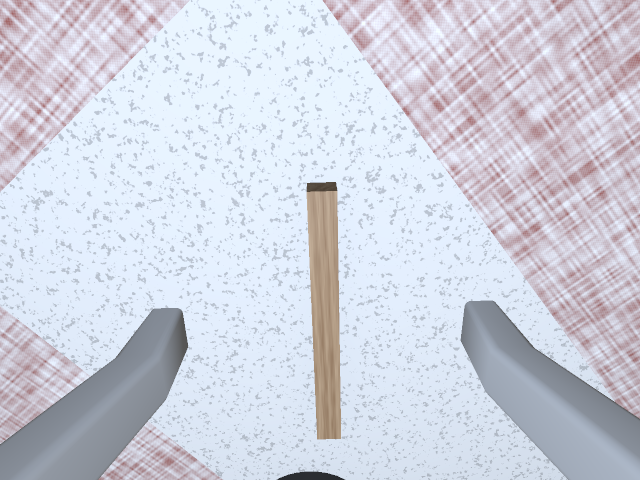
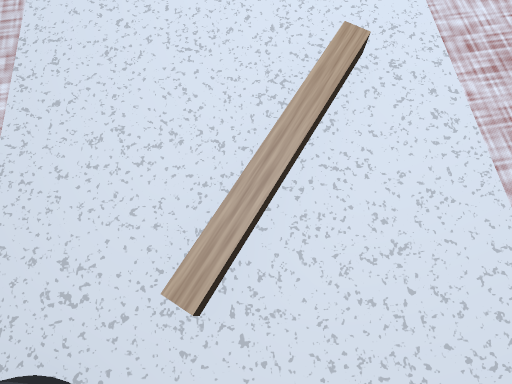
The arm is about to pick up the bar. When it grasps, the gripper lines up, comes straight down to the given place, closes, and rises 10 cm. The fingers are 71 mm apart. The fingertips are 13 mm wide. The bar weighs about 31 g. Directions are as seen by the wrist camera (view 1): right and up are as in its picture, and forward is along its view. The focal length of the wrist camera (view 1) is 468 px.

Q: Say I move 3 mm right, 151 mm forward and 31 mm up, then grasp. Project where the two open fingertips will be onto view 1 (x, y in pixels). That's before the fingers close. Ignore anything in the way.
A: (265, 226) and (388, 223)

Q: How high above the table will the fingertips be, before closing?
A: 10 mm

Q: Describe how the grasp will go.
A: It's held firmly, and lifts cleanly.

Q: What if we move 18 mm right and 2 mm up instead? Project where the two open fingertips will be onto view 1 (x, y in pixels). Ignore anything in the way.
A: (256, 320) and (533, 314)

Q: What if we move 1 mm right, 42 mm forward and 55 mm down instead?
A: (222, 466) and (427, 461)
